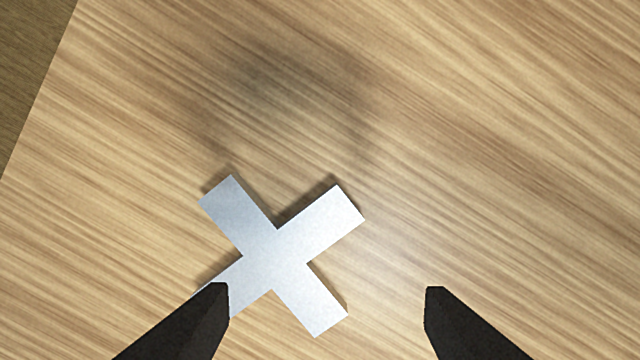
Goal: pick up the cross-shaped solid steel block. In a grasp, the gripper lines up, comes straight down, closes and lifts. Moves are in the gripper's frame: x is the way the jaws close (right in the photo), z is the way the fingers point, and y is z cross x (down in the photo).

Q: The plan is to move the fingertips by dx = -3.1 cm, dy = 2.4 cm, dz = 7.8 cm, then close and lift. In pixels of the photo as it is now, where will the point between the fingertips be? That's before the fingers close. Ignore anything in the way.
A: (277, 267)

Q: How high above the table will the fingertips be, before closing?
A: 0.7 cm

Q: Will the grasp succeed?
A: No.

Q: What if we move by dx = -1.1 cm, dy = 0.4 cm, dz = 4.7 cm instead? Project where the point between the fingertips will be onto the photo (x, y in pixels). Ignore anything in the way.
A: (305, 259)

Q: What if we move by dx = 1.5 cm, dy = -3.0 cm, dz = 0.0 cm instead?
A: (371, 226)
